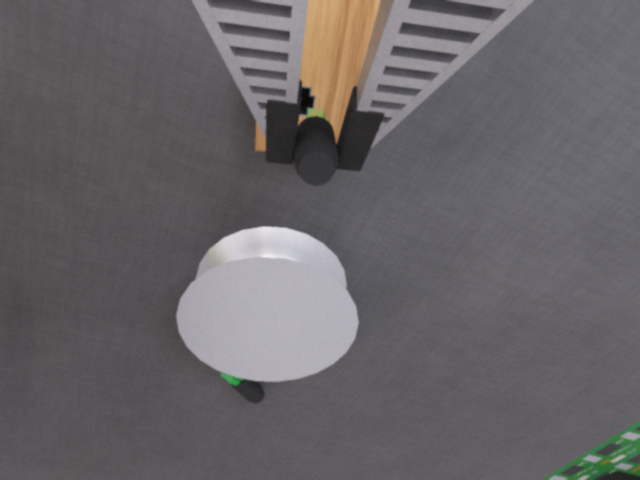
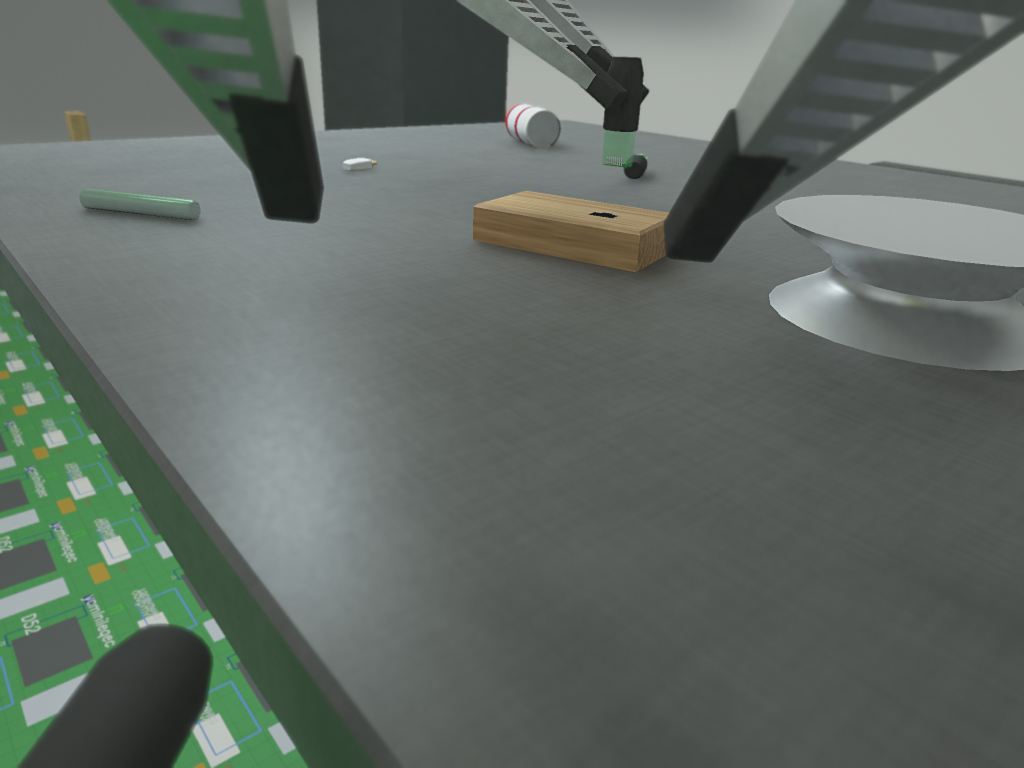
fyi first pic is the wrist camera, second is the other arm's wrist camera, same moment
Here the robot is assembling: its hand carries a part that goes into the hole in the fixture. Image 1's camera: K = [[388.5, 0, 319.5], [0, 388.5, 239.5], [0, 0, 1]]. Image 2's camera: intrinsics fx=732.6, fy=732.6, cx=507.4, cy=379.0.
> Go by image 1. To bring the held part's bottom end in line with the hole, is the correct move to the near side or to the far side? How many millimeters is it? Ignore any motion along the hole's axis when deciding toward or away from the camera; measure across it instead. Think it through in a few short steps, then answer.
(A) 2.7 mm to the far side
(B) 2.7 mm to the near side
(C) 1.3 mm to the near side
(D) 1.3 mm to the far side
Image 1: tip at (314, 122), hole at (301, 101)
Image 2: tip at (616, 165), hole at (603, 215)
Let g be the gap along the axis, d the offset away from image 1's camera, and s the offset to the right in image 1
s ≈ 5.0 mm
In image 1 it looks 8.2 mm out along the axis: 0.27 g + 0.96 d - 0.05 s = 8.2
In image 2 it looks 22.0 mm out along the axis: 0.98 g - 0.05 d + 0.2 s = 22.0
Solving: g = 21.6 mm, d = 2.7 mm
Answer: B
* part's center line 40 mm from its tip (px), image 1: (316, 163)
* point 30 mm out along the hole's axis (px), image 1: (301, 123)
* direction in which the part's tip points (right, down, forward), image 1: [-0.03, -0.58, 0.82]
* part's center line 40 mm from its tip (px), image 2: (626, 67)
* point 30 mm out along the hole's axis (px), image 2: (609, 146)
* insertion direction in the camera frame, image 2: [-0.04, 0.91, 0.42]
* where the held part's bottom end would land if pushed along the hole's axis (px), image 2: (612, 213)
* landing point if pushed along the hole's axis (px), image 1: (312, 106)
